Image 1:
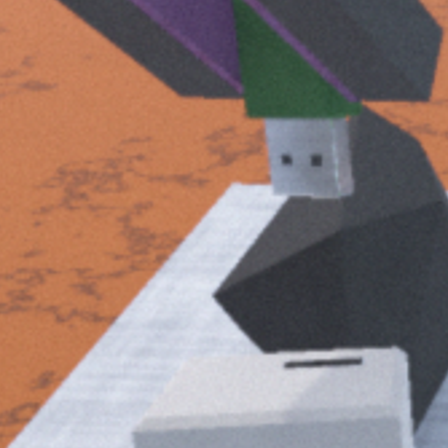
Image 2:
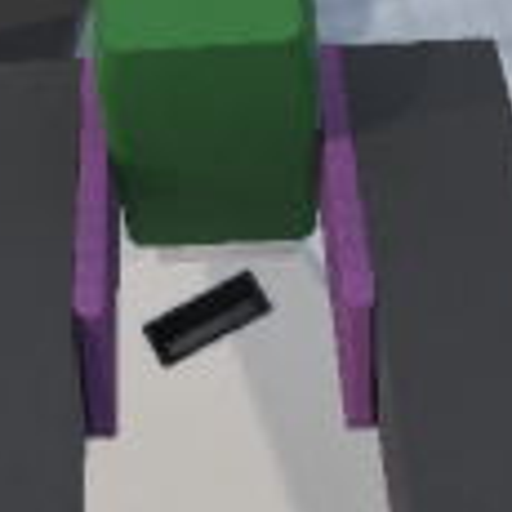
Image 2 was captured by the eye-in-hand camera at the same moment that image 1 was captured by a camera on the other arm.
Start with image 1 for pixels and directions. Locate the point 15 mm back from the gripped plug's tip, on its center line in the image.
(303, 97)
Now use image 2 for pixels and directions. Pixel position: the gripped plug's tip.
(224, 237)
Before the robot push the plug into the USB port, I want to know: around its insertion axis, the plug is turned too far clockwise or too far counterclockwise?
Too far clockwise
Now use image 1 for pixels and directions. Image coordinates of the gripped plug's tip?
(313, 194)
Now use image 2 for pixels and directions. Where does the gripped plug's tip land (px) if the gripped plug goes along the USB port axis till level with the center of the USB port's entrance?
(231, 338)
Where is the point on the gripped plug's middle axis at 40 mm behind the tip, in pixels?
(205, 37)
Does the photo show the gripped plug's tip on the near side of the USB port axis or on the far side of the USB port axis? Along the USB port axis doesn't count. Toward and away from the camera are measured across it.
Near side
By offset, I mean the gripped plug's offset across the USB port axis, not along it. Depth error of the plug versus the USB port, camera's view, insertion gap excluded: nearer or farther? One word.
nearer
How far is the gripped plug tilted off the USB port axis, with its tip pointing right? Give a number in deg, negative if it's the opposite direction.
1
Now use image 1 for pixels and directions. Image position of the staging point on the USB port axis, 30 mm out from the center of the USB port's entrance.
(306, 181)
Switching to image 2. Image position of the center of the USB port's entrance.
(206, 318)
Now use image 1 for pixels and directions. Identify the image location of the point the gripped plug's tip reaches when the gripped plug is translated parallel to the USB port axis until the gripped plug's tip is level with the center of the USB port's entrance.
(328, 367)
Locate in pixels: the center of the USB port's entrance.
(323, 363)
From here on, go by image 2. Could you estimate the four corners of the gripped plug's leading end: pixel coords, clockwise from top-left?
(155, 216), (292, 209), (295, 258), (157, 265)
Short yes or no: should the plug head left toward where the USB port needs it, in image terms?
Yes
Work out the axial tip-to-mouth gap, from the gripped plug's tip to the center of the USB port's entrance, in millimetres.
28.2 mm
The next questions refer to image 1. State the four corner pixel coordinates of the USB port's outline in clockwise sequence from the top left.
(285, 361), (363, 358), (361, 365), (282, 369)
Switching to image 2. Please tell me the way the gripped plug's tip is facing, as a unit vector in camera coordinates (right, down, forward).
[0.10, 0.46, 0.88]
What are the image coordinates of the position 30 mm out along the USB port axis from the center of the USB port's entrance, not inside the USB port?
(196, 207)
